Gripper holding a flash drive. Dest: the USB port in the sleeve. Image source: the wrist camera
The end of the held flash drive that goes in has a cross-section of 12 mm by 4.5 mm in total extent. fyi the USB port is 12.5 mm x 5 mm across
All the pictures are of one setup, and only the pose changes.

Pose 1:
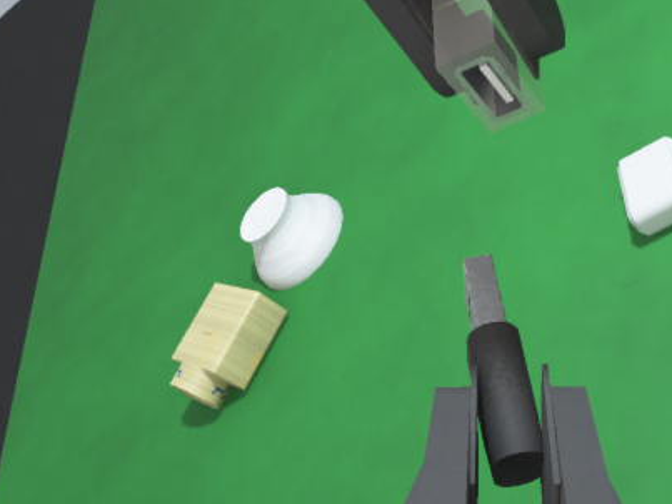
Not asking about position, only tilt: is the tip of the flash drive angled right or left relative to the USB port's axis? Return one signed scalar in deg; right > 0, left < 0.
-6.5

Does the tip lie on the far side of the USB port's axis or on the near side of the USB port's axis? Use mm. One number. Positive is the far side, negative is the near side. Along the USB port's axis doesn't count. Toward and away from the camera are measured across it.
12.9

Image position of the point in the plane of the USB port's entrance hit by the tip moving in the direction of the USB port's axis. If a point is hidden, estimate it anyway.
[467, 144]

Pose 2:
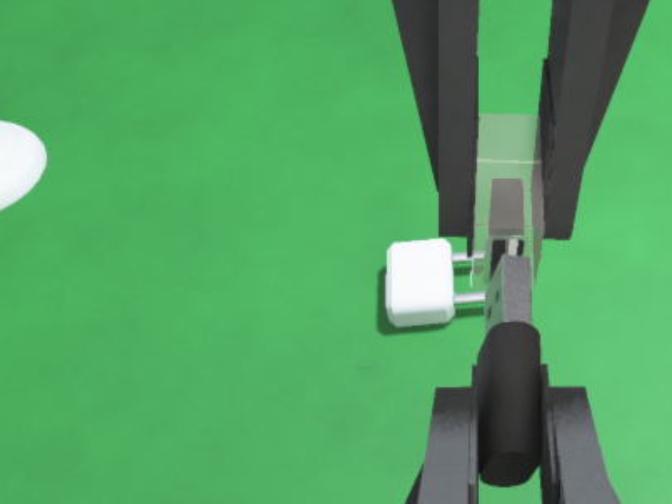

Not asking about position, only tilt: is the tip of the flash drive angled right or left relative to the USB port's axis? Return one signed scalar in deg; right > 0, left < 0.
0.0

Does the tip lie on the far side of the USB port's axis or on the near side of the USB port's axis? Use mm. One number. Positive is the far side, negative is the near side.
-2.2

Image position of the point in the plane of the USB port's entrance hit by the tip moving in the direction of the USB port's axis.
[506, 253]

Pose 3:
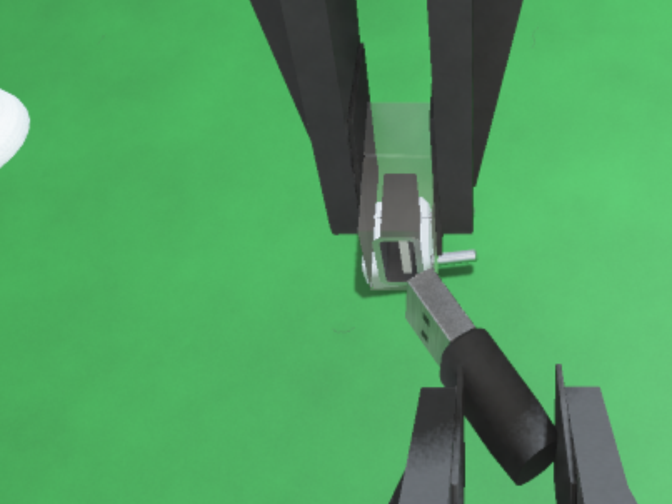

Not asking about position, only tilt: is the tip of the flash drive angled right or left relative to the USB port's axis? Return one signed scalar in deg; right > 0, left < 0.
-34.0

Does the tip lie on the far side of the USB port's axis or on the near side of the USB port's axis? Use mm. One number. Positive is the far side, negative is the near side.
2.6

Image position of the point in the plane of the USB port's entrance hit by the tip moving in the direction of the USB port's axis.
[418, 271]

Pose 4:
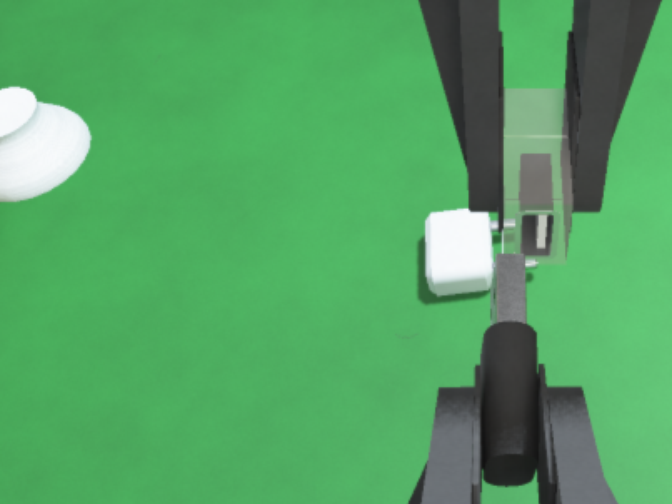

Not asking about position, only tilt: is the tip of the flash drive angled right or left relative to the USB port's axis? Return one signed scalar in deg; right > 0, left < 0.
0.0

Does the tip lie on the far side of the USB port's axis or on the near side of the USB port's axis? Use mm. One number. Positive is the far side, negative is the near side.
-1.8

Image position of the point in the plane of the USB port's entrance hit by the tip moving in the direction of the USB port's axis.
[506, 230]

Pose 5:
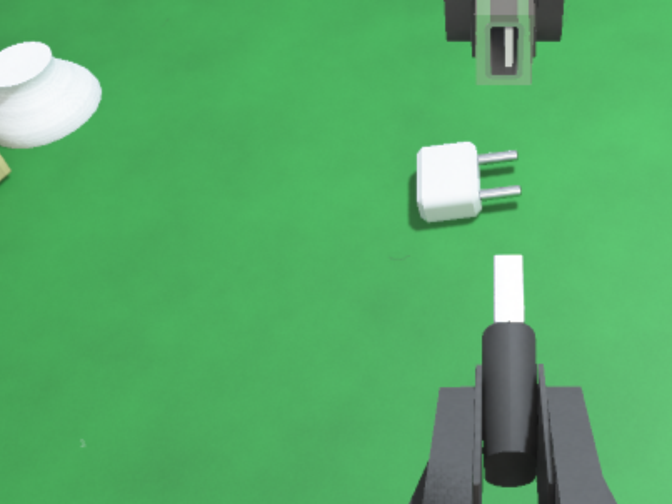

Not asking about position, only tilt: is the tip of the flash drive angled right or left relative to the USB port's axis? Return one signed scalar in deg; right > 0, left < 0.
0.0

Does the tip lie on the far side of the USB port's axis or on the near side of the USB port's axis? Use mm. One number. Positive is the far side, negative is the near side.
0.0

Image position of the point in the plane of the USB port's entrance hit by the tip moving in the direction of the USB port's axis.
[504, 51]

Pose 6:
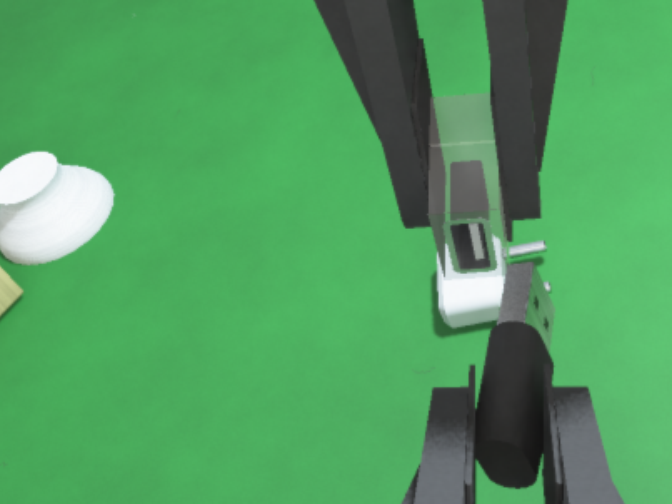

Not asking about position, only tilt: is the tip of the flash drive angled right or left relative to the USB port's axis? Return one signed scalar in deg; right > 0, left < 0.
9.3

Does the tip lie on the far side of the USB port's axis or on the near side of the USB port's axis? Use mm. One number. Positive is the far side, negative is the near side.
7.6

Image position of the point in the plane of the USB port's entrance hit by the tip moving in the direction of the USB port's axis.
[531, 271]
